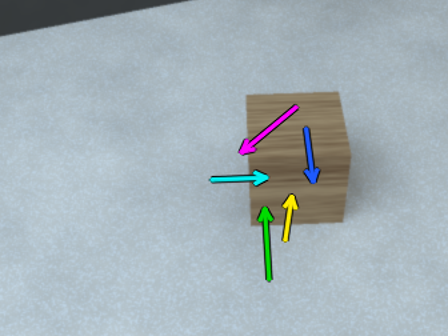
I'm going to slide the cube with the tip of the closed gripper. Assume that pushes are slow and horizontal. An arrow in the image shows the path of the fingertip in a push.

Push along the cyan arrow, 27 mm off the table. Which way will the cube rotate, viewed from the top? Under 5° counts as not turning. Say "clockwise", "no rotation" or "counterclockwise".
counterclockwise
